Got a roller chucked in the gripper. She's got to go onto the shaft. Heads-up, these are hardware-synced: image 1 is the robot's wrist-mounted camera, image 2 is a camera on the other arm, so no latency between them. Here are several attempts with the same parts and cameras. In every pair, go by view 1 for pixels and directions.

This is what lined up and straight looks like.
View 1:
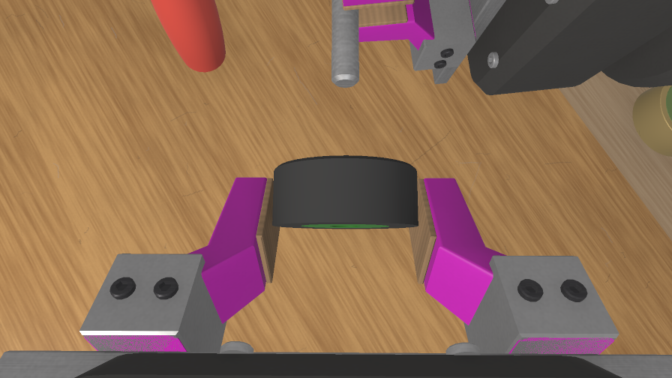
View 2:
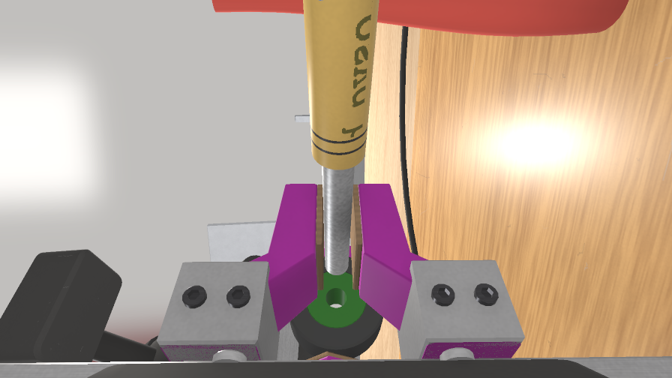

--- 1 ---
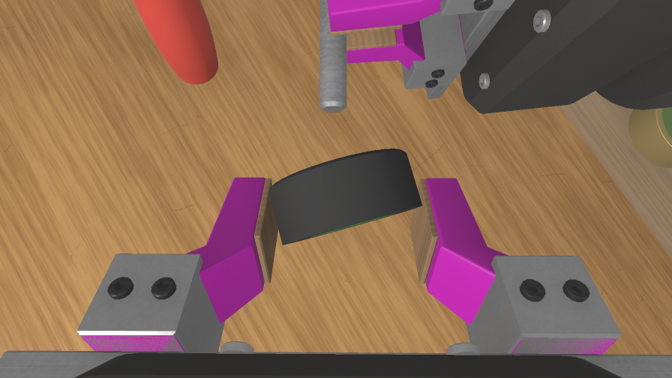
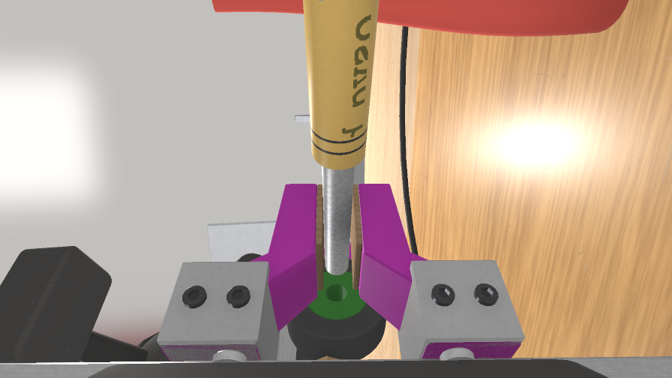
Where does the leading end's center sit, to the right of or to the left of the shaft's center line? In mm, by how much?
Right, 1.3 mm

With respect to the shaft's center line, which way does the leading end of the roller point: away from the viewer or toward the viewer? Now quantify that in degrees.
Toward, 1°
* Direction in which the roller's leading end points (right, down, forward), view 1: [-0.27, -0.96, 0.12]

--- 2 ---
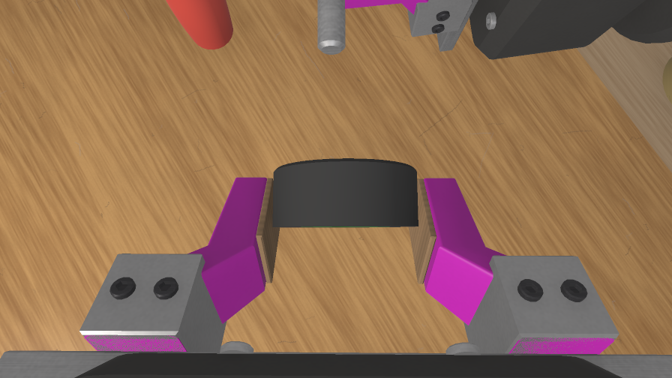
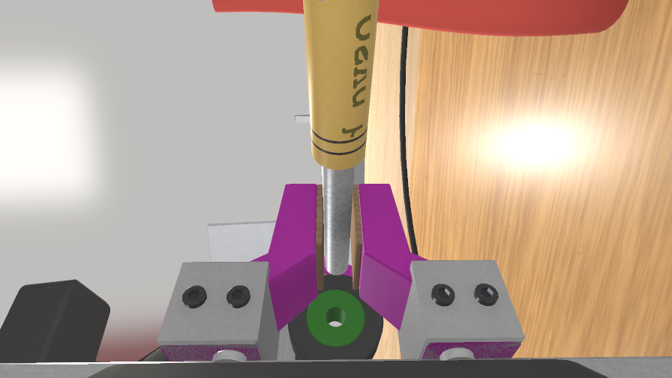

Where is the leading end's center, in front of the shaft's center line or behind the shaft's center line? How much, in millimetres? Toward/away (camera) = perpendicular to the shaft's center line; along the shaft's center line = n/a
In front, 0.4 mm

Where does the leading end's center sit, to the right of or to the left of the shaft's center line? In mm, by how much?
Right, 3.6 mm

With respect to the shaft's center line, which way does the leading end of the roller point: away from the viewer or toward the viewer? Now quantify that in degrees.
Away, 1°
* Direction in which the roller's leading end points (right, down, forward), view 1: [0.00, -0.99, 0.11]
